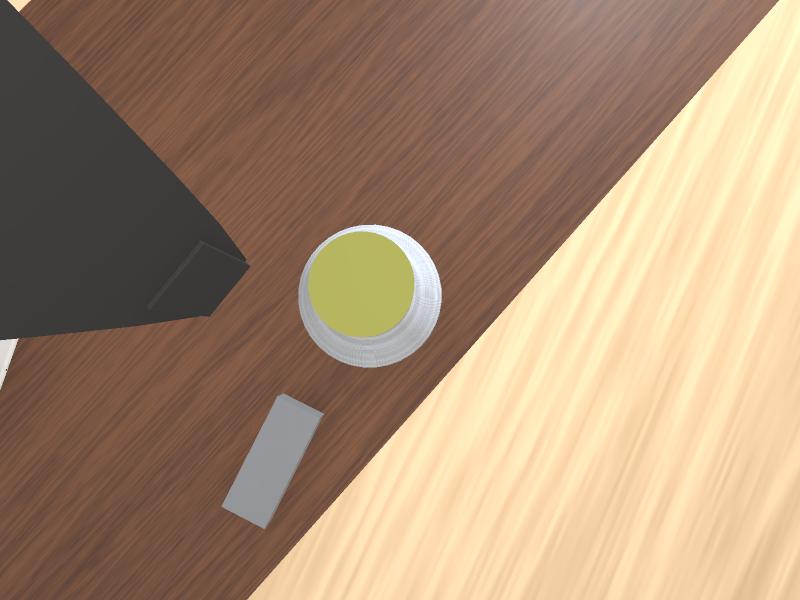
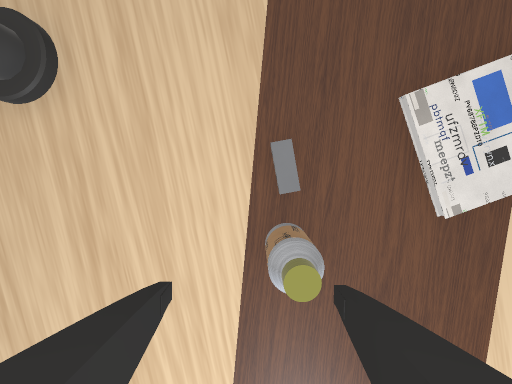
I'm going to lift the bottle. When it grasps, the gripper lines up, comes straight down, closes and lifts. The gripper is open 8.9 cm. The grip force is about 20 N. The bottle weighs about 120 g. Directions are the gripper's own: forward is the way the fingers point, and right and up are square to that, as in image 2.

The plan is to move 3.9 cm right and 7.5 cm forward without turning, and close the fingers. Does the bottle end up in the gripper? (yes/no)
no

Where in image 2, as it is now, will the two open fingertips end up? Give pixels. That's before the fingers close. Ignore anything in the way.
(246, 251) and (356, 254)

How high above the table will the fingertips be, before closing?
8.7 cm

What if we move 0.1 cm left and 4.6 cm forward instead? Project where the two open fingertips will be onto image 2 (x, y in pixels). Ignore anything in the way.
(189, 263) and (315, 265)

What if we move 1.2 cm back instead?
(165, 300) and (339, 303)
